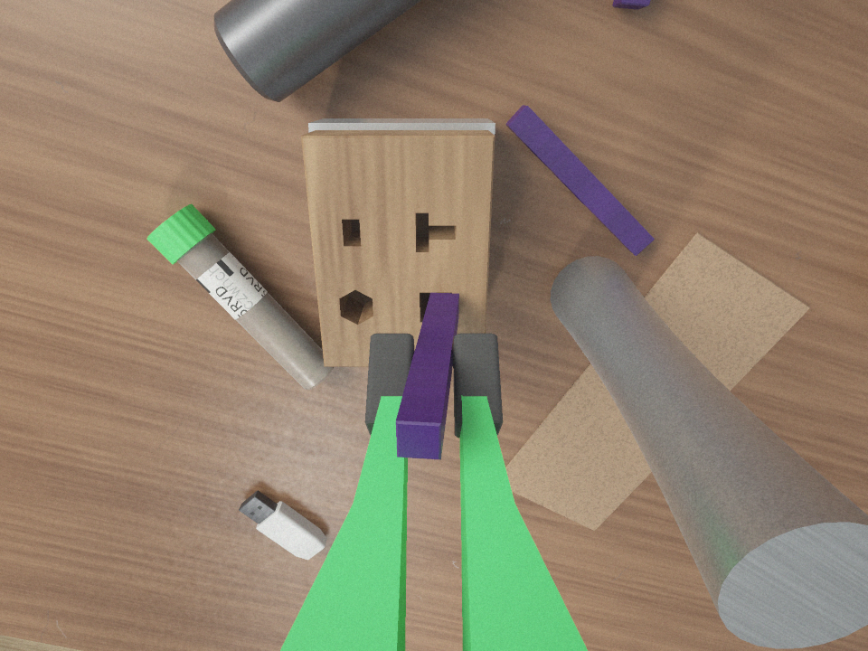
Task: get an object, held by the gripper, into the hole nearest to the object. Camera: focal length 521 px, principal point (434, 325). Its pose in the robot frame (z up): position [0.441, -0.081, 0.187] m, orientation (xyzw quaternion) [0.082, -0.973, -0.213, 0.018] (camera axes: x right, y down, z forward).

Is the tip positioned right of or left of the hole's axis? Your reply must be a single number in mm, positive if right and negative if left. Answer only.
2.7

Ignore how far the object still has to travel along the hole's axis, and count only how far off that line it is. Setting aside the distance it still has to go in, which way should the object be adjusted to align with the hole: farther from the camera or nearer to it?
Farther

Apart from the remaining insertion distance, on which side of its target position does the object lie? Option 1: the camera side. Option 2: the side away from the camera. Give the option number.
1

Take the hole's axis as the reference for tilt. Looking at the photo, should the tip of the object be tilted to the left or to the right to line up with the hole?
To the left.

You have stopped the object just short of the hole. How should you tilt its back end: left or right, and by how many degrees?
Right, 5.4°

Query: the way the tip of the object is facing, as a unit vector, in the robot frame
[-0.09, -0.02, -1.00]

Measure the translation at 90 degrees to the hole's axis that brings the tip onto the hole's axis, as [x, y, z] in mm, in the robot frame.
[2.5, 1.3, 0.0]

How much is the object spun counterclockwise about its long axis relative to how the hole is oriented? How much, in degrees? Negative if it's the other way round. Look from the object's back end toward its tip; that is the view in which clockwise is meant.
0.0

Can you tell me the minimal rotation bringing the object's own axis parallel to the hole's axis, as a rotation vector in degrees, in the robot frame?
[1, -5, 0]
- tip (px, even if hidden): (444, 305)
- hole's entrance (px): (435, 307)
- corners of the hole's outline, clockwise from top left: (419, 292), (452, 292), (451, 322), (419, 322)
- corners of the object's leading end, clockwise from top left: (432, 293), (457, 294), (457, 317), (432, 316)
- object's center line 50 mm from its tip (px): (427, 397)
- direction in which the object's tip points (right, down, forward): [0.09, -0.42, 0.90]
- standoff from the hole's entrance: 0.5 mm
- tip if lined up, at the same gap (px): (435, 308)
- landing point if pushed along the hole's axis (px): (444, 304)
